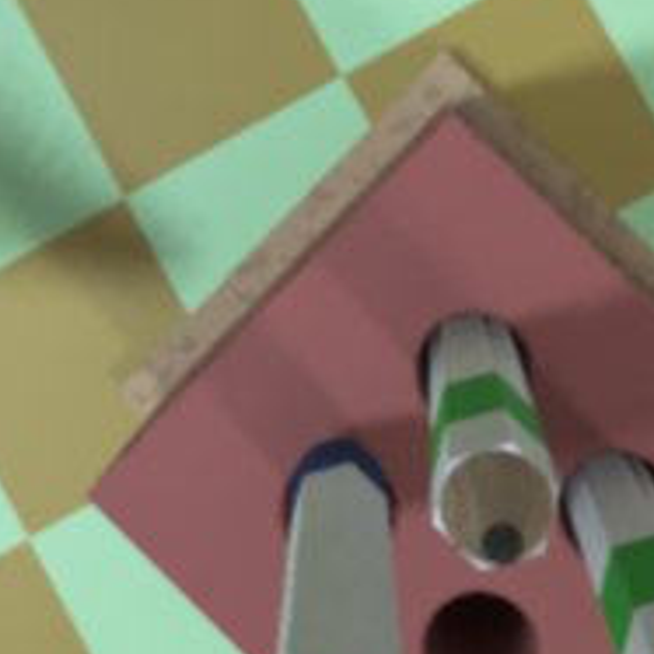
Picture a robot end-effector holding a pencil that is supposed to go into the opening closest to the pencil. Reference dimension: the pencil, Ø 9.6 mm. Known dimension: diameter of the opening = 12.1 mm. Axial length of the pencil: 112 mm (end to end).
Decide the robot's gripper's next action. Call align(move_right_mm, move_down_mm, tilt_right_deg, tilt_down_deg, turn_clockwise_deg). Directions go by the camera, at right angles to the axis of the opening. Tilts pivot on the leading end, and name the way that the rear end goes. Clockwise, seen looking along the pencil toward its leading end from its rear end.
align(-0.2, 3.7, -3, 0, 0)
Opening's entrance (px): [338, 511]
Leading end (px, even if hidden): [339, 482]
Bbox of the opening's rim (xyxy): [282, 454, 395, 567]
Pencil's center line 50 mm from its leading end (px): [337, 646]
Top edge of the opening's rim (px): [338, 453]
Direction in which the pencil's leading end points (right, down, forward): [0.01, 0.03, 1.00]
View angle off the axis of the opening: 15°
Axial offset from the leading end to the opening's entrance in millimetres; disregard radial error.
Unclear from nearly end-on: about 0 to 11 mm. A side view would settle it.
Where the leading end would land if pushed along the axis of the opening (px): [340, 476]
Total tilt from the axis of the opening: 3°
